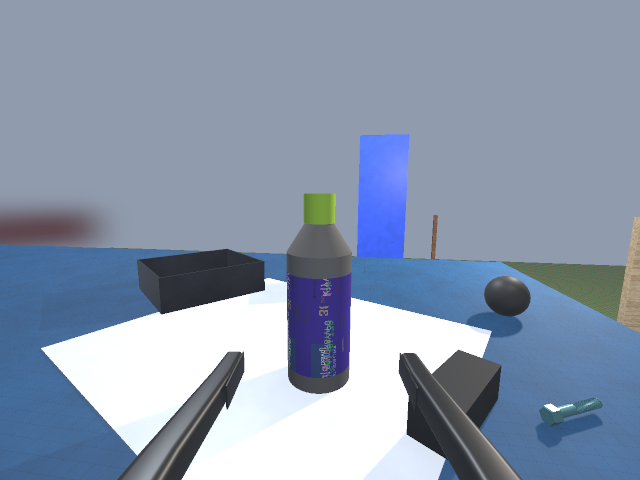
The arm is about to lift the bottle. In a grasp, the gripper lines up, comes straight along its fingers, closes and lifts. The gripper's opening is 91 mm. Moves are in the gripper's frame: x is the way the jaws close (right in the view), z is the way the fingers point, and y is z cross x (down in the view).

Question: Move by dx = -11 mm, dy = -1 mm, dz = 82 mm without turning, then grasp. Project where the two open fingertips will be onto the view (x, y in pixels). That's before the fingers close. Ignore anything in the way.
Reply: [256, 307] and [362, 308]

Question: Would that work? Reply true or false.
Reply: false
